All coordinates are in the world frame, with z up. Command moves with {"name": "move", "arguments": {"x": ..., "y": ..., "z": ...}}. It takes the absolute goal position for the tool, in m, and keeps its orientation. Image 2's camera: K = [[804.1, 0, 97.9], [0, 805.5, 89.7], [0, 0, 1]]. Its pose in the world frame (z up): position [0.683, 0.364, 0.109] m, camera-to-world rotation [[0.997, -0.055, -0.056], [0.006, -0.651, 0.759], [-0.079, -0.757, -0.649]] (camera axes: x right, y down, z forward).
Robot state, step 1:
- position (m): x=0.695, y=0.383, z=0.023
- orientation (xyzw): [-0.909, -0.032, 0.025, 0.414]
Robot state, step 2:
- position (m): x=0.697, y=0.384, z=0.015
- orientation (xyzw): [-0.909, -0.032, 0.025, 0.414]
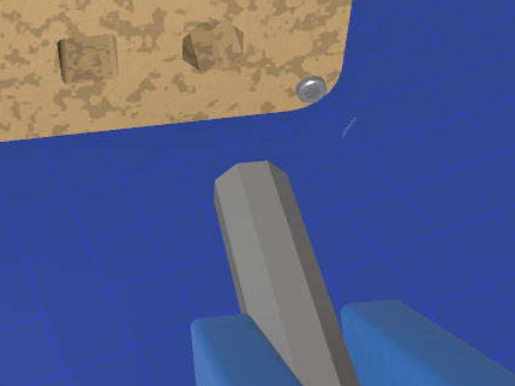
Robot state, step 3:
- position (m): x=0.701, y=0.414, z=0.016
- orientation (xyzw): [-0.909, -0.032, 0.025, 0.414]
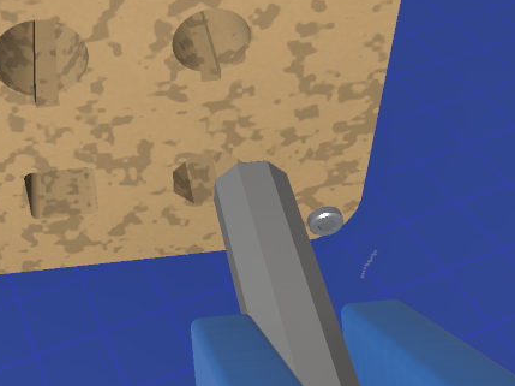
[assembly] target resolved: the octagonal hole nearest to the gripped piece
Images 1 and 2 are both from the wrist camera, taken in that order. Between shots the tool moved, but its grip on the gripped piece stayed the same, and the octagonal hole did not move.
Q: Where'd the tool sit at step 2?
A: x=0.697, y=0.384, z=0.015

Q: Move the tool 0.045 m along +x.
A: {"name": "move", "arguments": {"x": 0.746, "y": 0.414, "z": 0.016}}
